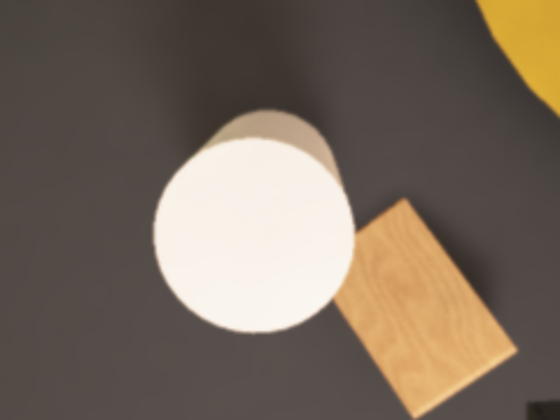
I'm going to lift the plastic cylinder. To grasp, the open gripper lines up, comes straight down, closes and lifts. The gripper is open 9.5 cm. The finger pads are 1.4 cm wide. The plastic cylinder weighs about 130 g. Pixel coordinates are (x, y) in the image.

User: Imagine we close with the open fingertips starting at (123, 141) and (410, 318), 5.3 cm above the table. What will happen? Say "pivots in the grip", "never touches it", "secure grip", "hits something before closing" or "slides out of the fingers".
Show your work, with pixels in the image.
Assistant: Way in: clear.
The fingers overlap it by 3.1 cm from their tips.
Width at the pads: 4.7 cm
Once gripped, the pads press on it head-on.
Weight: about 130 g
Center of mass: (262, 203), 0.4 cm horizontally from the middle of where it's gripped
The pads can hold that.
Answer: secure grip
